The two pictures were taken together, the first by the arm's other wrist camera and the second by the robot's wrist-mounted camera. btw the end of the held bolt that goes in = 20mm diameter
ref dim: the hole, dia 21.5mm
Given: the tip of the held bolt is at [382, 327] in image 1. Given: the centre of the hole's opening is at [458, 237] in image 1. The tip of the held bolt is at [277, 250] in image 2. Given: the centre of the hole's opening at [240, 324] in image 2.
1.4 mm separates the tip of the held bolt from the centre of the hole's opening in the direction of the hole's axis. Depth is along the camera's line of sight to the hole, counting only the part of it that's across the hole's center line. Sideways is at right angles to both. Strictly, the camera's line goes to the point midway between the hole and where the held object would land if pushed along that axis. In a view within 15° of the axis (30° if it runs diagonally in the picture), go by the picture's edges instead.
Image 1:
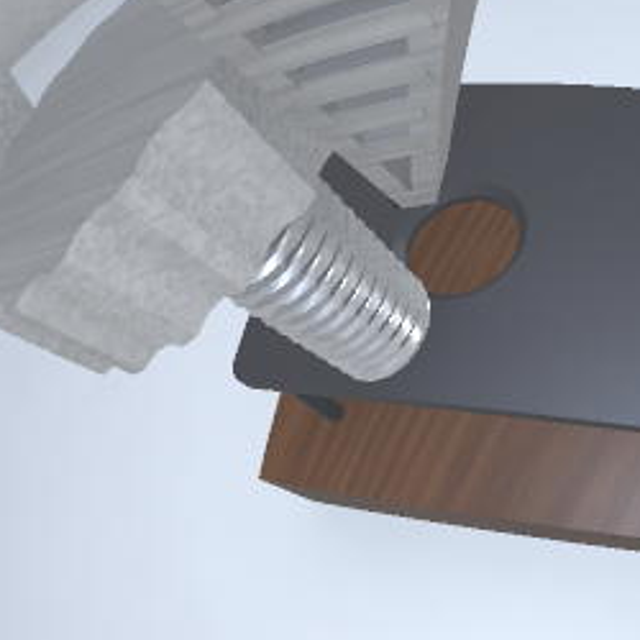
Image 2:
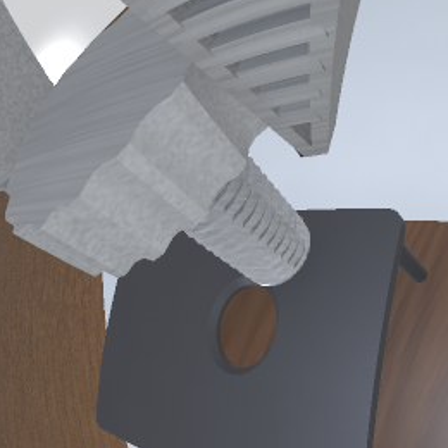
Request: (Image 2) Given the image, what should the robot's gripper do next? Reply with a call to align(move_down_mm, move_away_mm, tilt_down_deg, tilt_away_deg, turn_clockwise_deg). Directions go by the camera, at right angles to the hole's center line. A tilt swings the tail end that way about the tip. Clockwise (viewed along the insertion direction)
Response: align(20.5, 2.9, 5, 5, 0)
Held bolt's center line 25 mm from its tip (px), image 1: [295, 256]
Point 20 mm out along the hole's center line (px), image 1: [423, 165]
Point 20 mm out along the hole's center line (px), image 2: [184, 305]
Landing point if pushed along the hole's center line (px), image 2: [280, 252]
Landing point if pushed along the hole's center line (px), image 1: [385, 330]
